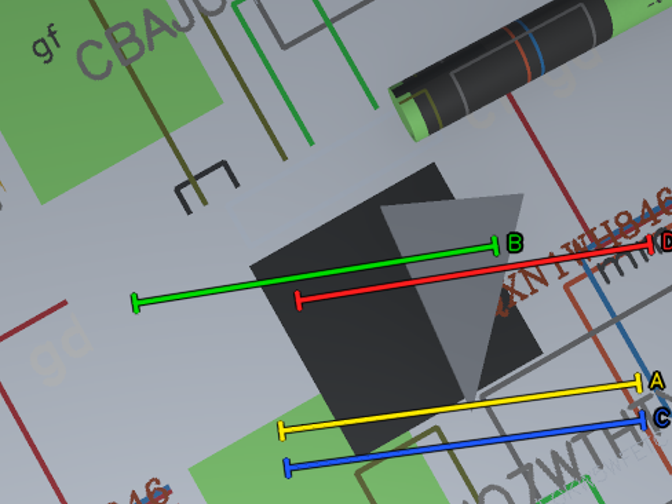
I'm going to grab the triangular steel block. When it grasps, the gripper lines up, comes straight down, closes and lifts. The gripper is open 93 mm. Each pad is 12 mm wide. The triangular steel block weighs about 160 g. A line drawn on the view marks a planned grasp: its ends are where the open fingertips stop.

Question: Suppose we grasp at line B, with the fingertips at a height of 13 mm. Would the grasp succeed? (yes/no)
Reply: no
